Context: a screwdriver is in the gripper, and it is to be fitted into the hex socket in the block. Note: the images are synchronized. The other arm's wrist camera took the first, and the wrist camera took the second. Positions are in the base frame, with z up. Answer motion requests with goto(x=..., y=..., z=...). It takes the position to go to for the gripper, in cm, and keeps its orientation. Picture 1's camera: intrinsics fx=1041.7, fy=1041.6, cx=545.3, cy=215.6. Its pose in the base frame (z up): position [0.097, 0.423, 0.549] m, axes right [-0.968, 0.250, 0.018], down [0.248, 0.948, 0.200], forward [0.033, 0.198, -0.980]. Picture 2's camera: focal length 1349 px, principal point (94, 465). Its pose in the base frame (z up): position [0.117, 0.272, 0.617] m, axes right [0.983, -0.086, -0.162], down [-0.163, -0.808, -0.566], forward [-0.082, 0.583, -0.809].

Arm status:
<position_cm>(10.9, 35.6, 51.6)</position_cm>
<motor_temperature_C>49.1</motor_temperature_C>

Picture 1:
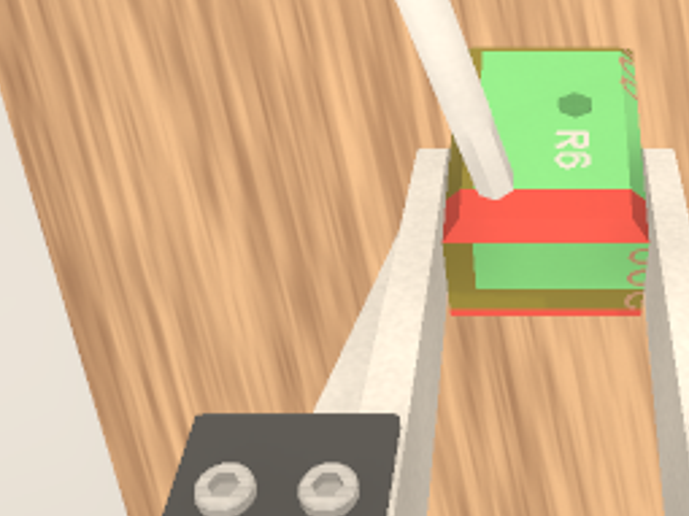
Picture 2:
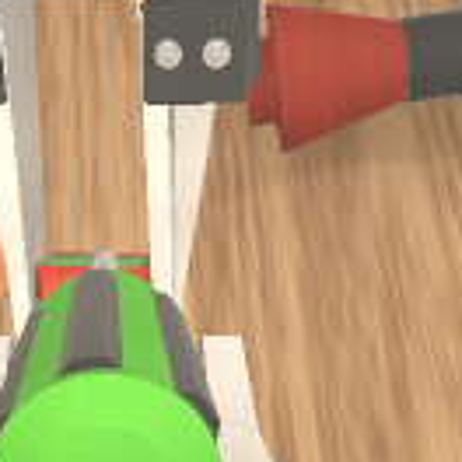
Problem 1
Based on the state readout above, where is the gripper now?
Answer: (10.9, 35.6, 51.6)
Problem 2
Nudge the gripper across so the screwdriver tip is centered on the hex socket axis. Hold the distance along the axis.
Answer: goto(x=9.7, y=34.4, z=49.7)
